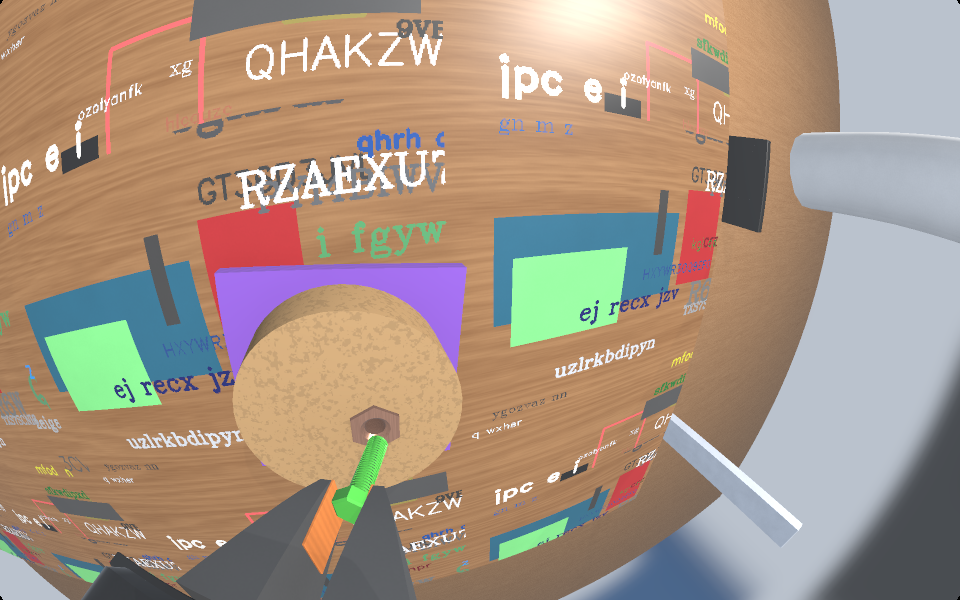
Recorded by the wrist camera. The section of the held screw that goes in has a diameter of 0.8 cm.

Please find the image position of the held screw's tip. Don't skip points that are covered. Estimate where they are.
(378, 442)
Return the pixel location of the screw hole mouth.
(375, 429)
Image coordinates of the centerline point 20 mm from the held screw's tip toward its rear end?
(364, 477)
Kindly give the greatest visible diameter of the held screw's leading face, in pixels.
20
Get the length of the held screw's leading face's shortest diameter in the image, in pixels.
14
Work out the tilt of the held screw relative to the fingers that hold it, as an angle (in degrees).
0
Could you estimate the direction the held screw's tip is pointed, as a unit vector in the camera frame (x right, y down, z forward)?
[0.01, -0.28, 0.96]
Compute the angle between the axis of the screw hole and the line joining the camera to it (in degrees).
42
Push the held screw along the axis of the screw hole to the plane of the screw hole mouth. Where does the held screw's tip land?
(377, 435)
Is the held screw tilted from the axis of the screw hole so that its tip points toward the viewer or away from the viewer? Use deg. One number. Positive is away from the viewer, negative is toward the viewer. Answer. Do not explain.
6
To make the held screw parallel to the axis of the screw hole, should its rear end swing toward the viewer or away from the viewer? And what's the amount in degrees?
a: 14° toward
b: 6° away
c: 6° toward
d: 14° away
b
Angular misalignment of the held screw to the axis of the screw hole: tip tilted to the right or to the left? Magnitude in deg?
21° right
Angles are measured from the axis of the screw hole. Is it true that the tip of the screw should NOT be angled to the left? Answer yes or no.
no
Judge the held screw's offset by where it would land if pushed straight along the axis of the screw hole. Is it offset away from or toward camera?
Away
